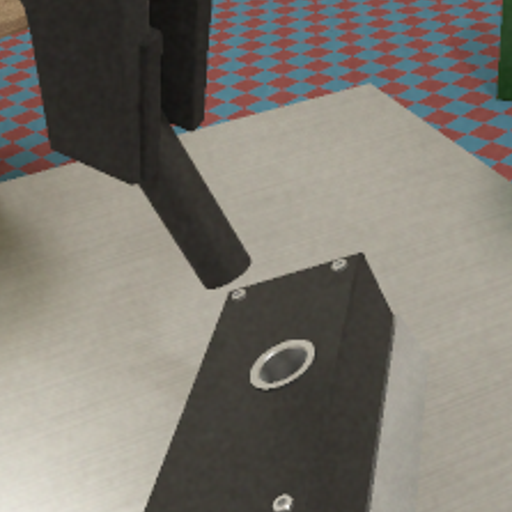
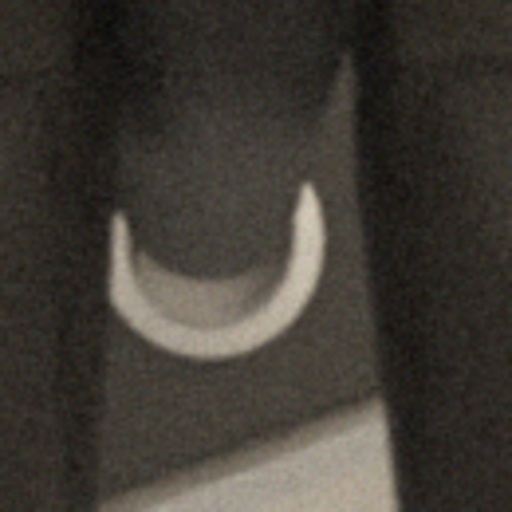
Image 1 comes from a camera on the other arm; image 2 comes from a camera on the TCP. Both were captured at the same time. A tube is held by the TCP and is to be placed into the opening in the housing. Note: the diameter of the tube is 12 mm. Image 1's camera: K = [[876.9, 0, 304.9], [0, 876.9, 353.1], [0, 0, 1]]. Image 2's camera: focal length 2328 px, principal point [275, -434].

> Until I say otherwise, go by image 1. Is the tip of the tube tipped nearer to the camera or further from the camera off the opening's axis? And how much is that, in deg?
4° nearer
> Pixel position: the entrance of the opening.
[281, 363]
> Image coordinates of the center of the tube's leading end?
[227, 272]
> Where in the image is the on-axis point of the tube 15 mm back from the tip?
[192, 215]
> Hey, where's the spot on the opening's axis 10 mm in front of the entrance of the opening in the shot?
[262, 331]
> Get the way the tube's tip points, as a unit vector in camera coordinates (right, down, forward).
[0.45, 0.75, 0.48]
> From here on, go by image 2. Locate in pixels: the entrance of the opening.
[210, 238]
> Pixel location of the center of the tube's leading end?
[208, 186]
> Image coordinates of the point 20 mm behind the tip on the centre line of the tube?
[217, 115]
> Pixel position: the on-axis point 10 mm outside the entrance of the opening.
[209, 221]
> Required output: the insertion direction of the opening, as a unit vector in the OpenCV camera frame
[-0.02, 0.39, 0.92]
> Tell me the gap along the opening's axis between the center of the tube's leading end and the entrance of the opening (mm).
27.2
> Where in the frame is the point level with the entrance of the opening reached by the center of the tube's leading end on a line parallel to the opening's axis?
[210, 236]
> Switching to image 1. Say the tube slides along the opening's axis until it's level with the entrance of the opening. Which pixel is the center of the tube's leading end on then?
[281, 363]
